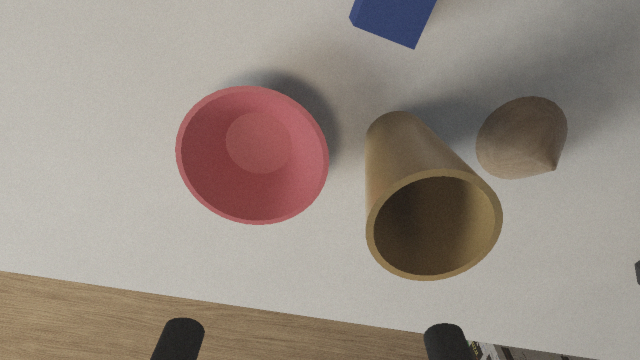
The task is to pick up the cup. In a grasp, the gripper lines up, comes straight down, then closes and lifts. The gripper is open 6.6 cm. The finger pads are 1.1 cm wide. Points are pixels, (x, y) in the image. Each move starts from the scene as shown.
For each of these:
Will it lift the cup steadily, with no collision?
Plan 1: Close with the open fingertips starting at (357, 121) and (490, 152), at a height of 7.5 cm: No
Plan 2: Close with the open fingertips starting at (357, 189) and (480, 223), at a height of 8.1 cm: Yes
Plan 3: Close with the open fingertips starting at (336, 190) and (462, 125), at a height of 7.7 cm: No
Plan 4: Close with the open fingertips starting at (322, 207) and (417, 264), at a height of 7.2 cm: No
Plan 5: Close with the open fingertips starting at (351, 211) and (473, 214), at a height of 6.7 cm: Yes
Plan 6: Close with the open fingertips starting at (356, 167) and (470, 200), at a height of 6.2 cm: Yes
